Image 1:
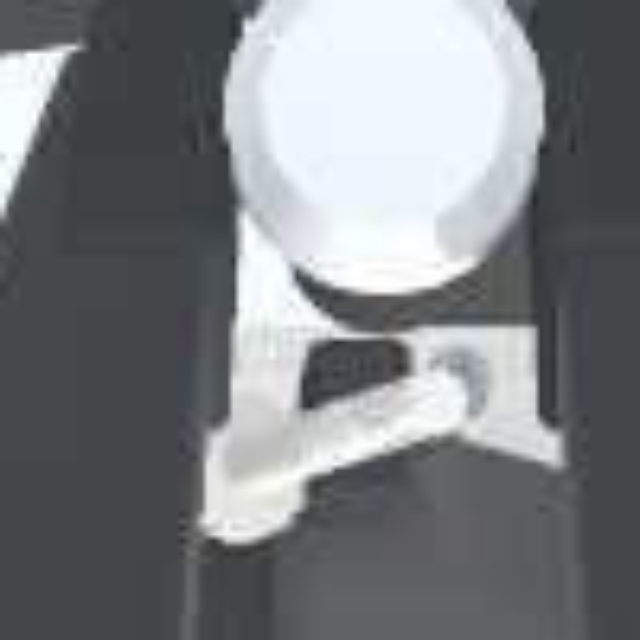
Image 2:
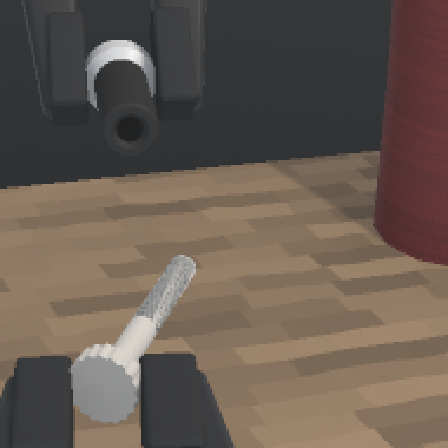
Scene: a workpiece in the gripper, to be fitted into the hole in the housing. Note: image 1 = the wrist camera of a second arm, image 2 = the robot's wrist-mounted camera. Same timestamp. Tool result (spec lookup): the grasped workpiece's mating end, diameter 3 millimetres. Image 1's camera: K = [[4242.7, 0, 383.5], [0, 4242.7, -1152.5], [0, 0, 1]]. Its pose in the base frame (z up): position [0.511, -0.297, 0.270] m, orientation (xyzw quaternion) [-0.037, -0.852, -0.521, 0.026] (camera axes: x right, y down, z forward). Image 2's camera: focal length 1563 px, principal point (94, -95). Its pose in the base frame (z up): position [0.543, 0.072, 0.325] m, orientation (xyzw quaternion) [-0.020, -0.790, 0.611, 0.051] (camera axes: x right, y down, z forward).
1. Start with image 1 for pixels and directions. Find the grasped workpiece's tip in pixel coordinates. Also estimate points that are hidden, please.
(439, 400)
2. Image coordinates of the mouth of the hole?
(384, 229)
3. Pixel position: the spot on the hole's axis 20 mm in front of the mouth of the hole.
(384, 312)
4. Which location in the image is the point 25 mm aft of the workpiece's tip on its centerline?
(244, 465)
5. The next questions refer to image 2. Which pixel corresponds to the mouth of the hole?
(130, 131)
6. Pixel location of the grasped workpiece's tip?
(183, 266)
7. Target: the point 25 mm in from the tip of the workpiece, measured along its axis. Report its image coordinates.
(107, 380)
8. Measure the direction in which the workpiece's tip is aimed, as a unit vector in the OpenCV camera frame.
[0.34, -0.23, 0.91]
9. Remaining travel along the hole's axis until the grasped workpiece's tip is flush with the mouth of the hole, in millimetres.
42 mm
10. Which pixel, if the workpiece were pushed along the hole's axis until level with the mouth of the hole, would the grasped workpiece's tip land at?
(149, 125)
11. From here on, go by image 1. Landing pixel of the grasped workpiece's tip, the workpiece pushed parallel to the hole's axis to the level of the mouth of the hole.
(452, 246)
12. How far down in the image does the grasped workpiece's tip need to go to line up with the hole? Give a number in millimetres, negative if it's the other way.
-1
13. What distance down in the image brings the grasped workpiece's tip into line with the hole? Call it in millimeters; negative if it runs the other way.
-1
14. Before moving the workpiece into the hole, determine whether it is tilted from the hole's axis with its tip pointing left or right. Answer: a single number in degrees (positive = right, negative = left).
23
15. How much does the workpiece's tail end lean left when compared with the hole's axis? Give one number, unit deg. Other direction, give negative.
23
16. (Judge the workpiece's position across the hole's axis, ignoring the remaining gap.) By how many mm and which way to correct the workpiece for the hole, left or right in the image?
3 mm left
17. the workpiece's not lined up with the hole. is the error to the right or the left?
to the right
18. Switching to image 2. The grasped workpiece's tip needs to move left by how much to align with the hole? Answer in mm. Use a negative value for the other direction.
3
